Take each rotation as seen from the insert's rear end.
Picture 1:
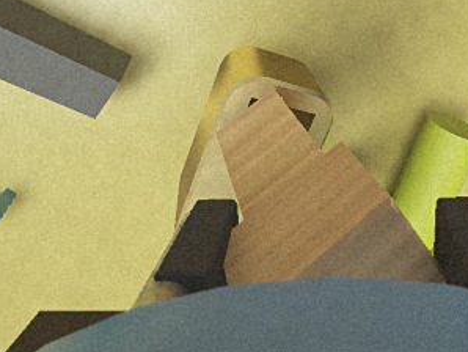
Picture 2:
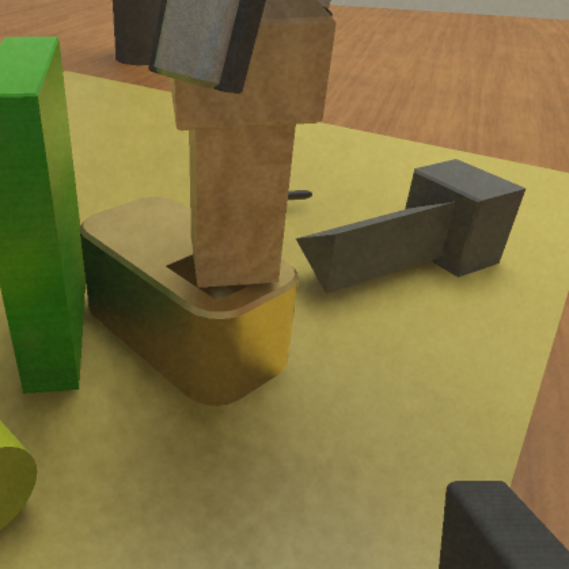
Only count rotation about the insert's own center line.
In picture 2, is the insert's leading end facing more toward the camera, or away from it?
Away
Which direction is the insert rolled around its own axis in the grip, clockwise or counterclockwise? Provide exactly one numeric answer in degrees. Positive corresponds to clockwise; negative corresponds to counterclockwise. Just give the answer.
-31
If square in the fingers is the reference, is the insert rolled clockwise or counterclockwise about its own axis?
Counterclockwise
